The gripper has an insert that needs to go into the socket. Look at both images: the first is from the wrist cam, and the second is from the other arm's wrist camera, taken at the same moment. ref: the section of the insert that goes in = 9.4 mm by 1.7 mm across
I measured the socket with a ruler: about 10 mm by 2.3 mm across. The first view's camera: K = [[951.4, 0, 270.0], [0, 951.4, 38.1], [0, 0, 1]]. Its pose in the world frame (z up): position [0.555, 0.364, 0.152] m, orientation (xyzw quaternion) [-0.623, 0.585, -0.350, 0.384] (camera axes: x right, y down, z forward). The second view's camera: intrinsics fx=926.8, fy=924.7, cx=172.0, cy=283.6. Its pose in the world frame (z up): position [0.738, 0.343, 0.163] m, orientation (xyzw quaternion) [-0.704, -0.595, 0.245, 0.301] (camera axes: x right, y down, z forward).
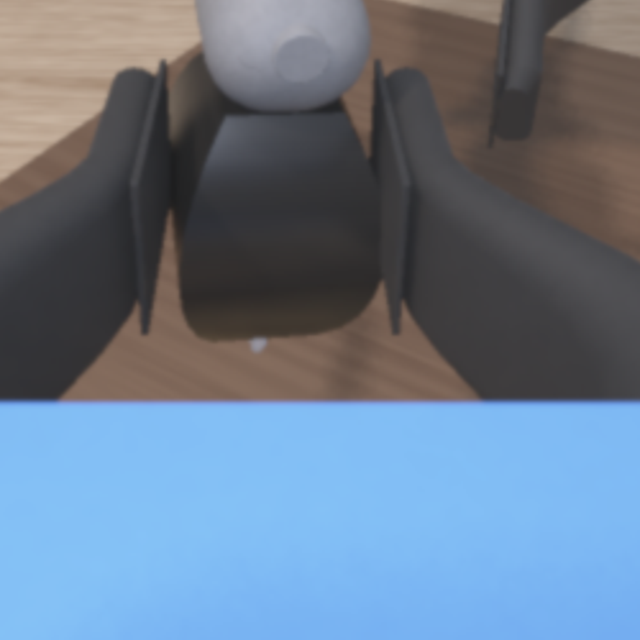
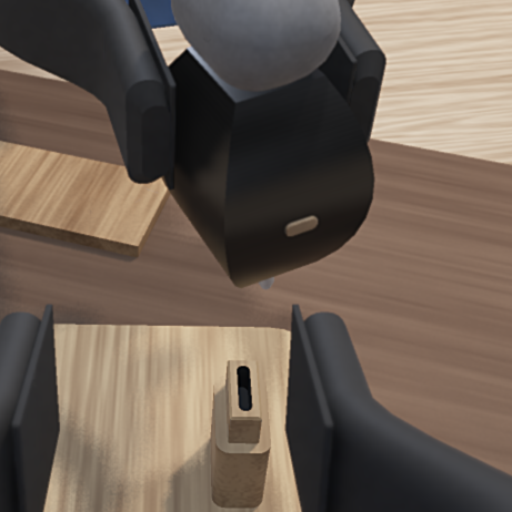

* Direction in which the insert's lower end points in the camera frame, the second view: [0.07, 0.72, 0.69]

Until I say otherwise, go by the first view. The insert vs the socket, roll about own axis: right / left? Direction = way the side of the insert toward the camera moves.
Right
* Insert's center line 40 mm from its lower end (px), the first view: (277, 43)
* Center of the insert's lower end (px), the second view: (256, 273)
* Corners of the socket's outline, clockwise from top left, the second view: (236, 365), (249, 365), (252, 411), (238, 410)
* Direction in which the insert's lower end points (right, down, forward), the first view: [-0.07, 0.87, 0.48]
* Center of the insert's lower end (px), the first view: (253, 329)
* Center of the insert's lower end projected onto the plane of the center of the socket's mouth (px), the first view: (257, 477)
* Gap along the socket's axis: 27 mm
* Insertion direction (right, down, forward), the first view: [0.01, 0.89, 0.46]
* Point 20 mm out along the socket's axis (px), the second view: (253, 305)
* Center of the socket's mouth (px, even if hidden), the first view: (257, 477)

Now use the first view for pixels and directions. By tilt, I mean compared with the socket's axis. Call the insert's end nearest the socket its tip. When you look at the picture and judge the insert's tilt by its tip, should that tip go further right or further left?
The tip should go further right.

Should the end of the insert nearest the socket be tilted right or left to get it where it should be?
right
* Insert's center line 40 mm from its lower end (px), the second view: (253, 32)

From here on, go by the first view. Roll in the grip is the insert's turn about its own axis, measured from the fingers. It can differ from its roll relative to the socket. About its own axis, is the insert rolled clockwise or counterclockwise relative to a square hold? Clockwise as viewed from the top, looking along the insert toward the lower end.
Counterclockwise

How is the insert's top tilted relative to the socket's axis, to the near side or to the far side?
Near side
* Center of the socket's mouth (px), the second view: (244, 387)
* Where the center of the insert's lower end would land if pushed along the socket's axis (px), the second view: (244, 387)
